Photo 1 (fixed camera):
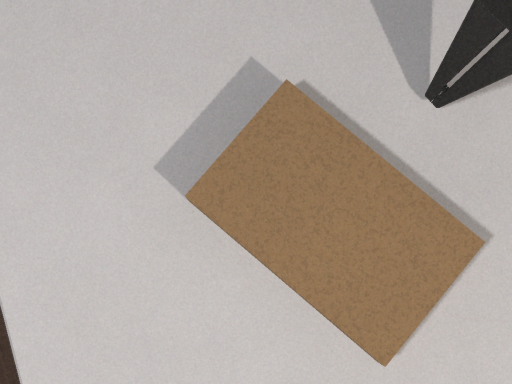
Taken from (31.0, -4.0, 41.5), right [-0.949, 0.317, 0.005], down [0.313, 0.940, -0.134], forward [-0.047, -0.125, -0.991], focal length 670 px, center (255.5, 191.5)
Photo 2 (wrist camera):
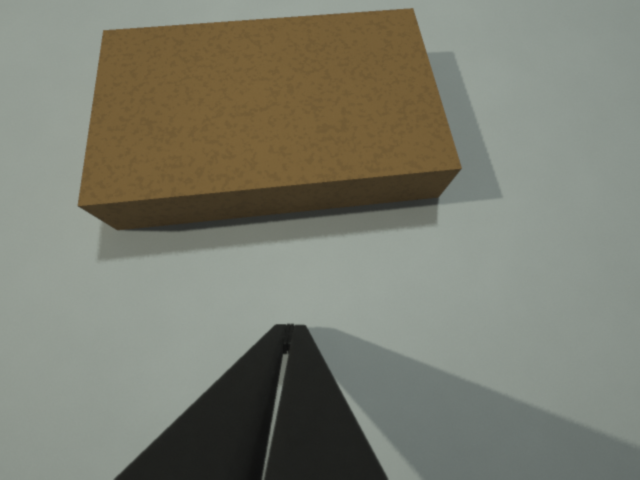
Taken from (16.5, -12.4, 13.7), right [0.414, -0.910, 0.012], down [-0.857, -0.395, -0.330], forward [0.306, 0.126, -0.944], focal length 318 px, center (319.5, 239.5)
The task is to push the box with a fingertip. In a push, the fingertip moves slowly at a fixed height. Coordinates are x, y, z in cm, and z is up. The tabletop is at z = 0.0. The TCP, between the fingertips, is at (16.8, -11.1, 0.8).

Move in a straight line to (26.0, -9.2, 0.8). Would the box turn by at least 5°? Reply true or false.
true
